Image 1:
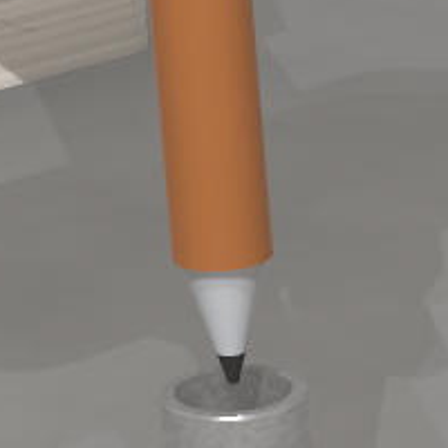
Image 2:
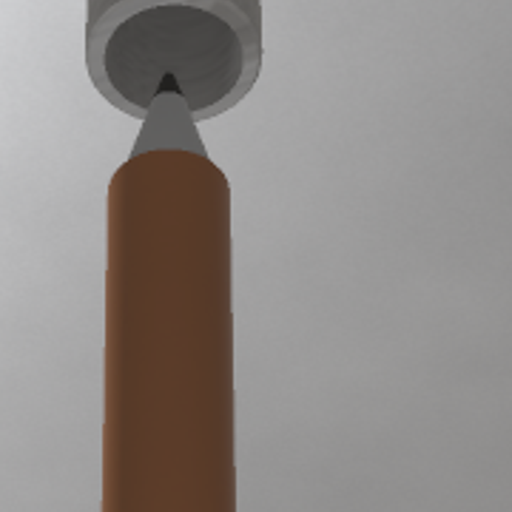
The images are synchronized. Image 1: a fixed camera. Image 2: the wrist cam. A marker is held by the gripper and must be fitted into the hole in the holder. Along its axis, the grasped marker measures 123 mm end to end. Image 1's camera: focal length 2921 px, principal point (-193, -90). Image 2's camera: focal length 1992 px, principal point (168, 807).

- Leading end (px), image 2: (168, 76)
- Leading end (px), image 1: (233, 382)
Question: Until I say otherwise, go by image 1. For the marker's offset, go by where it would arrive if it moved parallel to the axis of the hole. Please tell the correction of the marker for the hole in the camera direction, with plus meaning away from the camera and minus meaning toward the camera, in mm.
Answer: +1.0 mm
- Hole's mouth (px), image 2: (173, 60)
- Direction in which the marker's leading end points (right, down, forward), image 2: [0.00, -0.89, 0.45]
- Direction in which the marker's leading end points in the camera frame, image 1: [0.11, 0.98, 0.18]
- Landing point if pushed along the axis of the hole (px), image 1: (234, 392)
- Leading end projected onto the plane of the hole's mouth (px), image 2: (168, 67)
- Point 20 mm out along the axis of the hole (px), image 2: (174, 212)
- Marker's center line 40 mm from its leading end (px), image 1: (205, 55)
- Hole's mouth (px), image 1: (232, 390)
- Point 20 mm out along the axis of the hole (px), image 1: (220, 229)
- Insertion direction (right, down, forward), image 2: [0.00, -0.90, 0.44]
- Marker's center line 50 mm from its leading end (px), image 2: (168, 483)
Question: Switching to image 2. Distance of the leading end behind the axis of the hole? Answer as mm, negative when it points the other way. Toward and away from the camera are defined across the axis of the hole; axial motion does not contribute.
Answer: 0.8
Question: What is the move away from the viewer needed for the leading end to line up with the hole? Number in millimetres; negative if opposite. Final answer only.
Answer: -0.8
